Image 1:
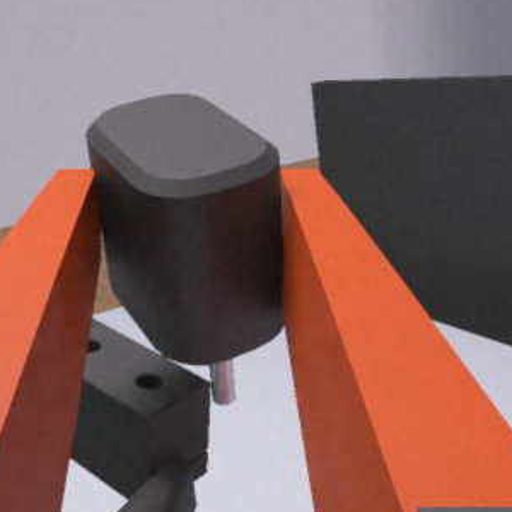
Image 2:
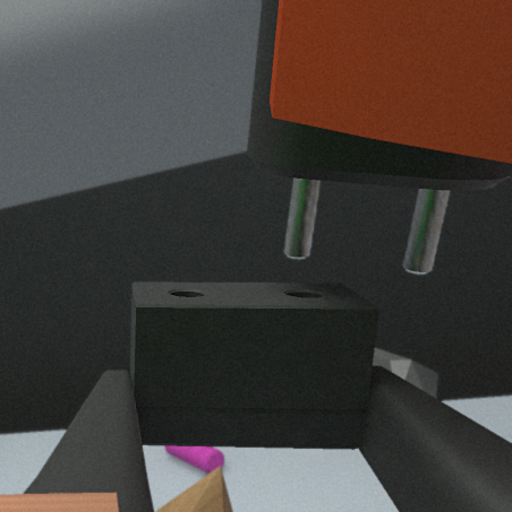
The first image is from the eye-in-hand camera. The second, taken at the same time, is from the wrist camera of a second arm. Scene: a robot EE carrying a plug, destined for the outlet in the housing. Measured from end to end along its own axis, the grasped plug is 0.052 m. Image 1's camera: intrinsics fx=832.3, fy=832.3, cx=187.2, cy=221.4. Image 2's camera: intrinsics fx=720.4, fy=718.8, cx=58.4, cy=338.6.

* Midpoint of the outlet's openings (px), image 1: (117, 362)
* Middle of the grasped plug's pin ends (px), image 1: (201, 371)
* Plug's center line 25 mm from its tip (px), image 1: (190, 265)
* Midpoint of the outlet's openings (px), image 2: (245, 293)
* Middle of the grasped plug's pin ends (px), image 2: (354, 262)
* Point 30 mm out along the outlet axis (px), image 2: (258, 102)
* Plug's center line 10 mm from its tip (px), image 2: (365, 204)
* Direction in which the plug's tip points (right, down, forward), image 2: [0.01, 0.90, 0.44]
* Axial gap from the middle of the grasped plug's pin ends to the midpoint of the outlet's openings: 4.2 mm
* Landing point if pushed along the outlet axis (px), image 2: (352, 287)
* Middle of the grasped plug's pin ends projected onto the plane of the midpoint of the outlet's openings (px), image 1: (200, 389)

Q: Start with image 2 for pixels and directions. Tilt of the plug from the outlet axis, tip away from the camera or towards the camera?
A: Away

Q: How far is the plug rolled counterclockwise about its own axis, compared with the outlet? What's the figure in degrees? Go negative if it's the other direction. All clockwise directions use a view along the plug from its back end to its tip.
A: -21

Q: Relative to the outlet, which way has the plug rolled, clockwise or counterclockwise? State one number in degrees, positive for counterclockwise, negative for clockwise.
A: -21

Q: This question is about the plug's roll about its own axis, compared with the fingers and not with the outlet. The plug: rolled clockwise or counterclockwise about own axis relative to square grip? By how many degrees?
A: 26° counterclockwise

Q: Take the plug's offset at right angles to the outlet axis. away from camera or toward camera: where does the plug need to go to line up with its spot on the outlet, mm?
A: toward camera, 9.9 mm

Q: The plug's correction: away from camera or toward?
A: Toward the camera.

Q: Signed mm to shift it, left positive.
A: 16.8 mm

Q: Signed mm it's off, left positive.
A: -16.8 mm

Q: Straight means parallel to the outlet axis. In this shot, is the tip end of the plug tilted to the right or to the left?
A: It's tilted to the left.
